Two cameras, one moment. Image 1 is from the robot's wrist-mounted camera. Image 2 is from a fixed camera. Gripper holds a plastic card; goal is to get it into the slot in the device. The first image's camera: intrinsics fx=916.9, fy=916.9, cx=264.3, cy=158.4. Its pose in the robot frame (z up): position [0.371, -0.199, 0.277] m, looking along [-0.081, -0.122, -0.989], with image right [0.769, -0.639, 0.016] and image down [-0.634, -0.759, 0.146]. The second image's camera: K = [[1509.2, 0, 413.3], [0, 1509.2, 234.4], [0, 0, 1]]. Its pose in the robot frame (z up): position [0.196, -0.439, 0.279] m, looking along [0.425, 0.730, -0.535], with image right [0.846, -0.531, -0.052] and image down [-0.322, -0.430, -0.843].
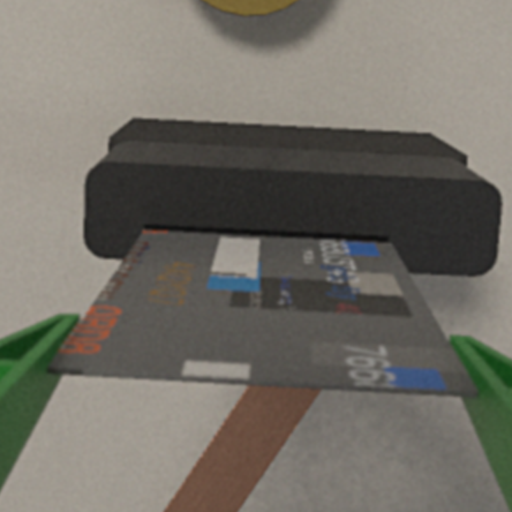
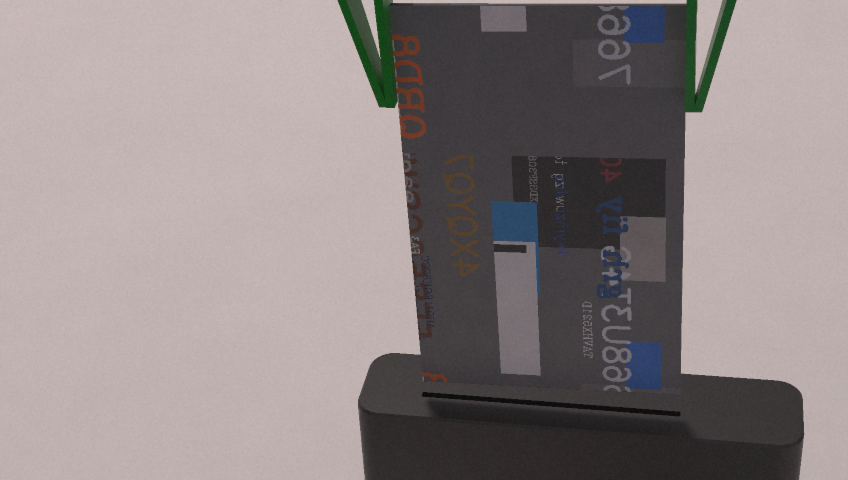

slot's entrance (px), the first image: (266, 233)
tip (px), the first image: (267, 239)
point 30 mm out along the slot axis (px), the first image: (269, 269)
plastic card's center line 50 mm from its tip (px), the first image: (265, 302)
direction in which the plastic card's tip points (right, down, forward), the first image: [0.01, -0.12, 0.99]
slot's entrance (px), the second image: (549, 404)
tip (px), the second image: (549, 387)
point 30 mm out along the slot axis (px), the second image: (548, 287)
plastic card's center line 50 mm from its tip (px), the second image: (541, 178)
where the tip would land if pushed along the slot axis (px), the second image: (549, 404)
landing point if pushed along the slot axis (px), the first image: (267, 234)
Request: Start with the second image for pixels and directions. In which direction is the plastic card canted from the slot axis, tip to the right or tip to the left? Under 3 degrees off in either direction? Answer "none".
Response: none
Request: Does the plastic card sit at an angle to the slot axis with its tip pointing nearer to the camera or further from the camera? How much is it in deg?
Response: nearer, 1 degree
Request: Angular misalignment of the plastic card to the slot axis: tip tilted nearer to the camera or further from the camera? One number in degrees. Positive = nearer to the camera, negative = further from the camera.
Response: +1
